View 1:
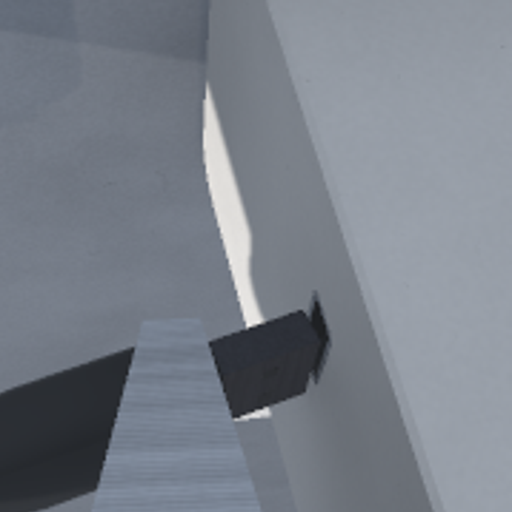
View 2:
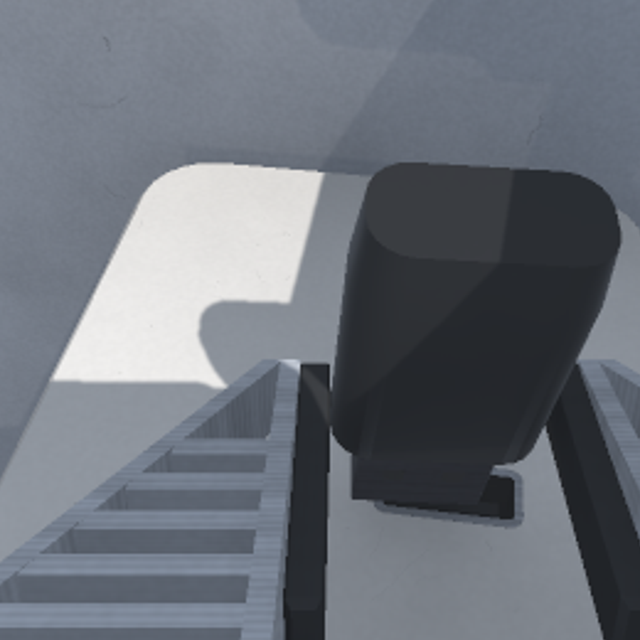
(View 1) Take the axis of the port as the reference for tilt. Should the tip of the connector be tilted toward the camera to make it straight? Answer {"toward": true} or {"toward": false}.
{"toward": true}

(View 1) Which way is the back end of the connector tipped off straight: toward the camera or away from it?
The back end is tipped toward the camera.

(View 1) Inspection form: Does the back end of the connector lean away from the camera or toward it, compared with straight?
The back end leans 8° toward the camera.

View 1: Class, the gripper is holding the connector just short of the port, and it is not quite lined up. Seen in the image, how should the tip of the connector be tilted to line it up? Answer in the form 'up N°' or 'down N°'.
down 7°

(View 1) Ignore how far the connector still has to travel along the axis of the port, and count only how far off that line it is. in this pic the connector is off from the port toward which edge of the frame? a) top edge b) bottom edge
b

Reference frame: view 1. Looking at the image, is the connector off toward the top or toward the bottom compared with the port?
It's off toward the bottom of the image.

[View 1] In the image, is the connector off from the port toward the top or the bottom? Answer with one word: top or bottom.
bottom

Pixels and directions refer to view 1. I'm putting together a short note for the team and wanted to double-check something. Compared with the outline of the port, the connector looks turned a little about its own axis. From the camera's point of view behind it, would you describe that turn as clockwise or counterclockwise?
Counterclockwise

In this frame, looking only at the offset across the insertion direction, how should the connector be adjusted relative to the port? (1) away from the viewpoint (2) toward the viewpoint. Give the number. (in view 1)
2

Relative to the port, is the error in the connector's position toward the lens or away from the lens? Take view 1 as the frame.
Away from the lens
